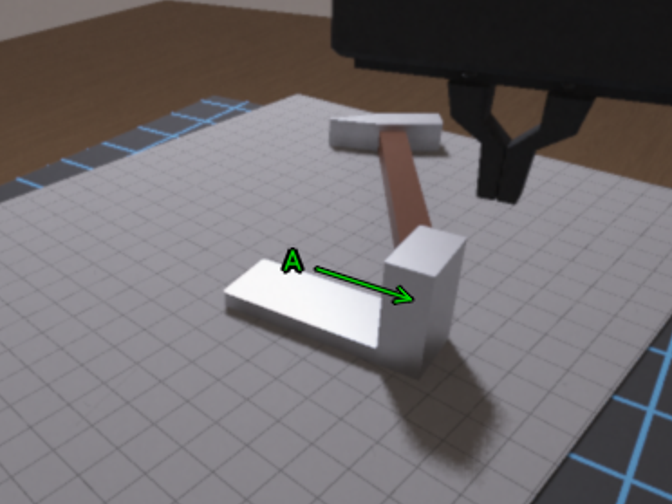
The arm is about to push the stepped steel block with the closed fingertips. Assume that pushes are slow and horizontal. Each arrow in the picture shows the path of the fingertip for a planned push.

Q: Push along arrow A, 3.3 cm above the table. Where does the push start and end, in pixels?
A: From [316, 268] to [410, 299]

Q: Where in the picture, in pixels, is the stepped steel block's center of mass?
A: [372, 304]

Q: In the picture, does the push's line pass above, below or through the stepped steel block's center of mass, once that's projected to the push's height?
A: Through it

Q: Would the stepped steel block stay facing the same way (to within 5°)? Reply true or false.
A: true
